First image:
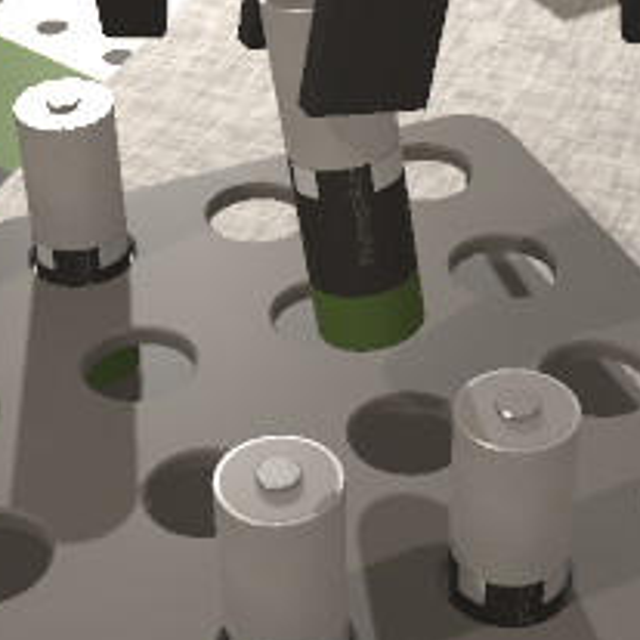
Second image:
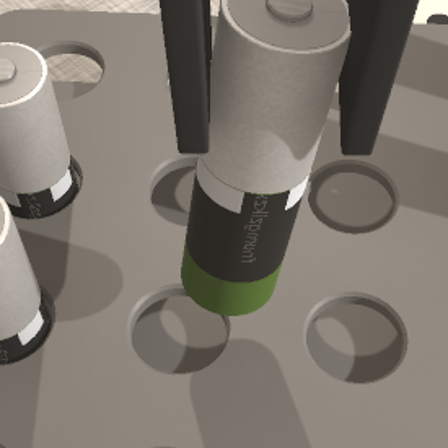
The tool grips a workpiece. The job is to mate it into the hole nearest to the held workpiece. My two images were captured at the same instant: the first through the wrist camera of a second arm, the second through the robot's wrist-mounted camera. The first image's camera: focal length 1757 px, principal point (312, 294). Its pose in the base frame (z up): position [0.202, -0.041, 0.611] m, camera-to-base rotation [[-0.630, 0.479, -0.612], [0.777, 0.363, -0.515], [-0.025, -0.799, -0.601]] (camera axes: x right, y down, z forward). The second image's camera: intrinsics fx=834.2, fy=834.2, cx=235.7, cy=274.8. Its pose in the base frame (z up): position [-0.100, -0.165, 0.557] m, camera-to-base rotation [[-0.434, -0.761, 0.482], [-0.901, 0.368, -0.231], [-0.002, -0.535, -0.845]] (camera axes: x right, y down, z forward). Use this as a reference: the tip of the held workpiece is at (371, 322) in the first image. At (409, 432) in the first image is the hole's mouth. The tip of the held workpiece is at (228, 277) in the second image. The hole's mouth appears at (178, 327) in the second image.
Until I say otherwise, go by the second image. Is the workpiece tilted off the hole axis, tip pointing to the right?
no
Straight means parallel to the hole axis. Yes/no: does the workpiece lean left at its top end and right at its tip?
no
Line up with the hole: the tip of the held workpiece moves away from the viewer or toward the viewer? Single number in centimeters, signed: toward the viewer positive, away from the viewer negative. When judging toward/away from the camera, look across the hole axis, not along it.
0.10
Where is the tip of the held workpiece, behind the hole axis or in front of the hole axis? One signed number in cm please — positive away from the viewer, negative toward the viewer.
0.10
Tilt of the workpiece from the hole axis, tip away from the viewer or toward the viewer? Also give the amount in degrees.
toward, 4°
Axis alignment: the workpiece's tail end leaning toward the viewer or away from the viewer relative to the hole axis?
away
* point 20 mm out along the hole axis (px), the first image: (409, 352)
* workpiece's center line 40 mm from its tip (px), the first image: (341, 139)
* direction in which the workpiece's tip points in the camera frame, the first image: [0.15, 0.84, 0.51]
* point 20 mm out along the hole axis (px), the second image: (172, 283)
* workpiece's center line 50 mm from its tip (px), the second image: (266, 106)
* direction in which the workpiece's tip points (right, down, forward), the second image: [-0.14, 0.59, 0.79]
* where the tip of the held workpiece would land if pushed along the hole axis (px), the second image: (228, 320)
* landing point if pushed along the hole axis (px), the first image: (371, 399)
